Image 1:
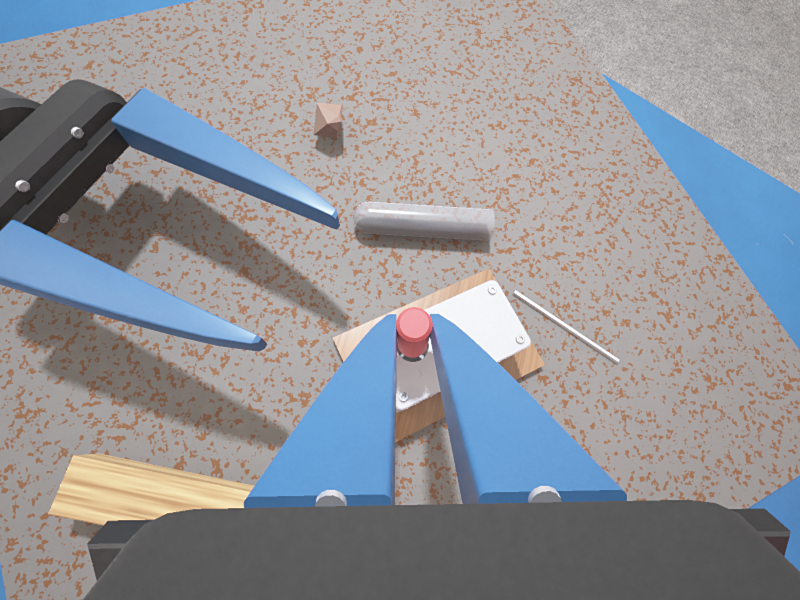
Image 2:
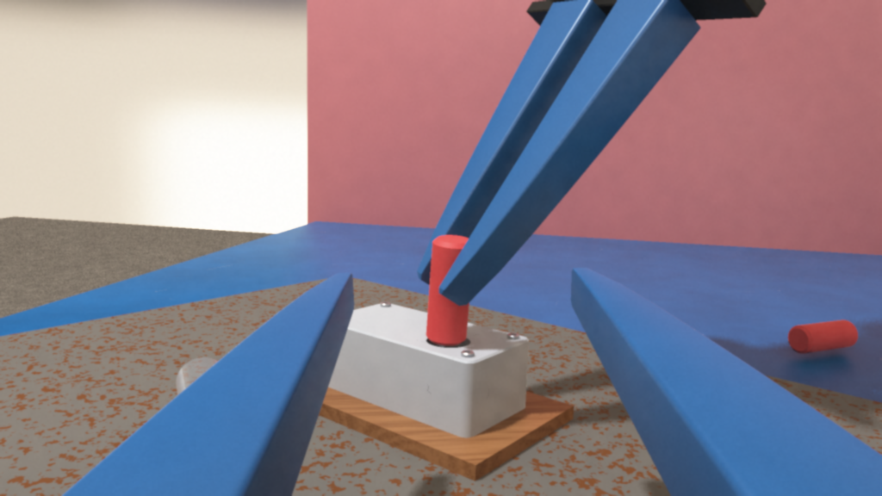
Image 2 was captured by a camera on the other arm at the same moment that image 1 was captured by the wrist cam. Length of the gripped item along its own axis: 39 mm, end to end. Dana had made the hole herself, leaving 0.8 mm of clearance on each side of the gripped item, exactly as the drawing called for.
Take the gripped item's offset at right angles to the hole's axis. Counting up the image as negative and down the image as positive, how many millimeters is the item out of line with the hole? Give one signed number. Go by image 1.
-1 mm

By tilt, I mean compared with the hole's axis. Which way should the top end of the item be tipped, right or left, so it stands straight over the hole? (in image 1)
It should be tipped right.

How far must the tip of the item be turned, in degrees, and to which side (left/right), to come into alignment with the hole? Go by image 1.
5 degrees, left

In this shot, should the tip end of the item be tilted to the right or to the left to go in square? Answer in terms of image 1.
It should be tilted to the left.
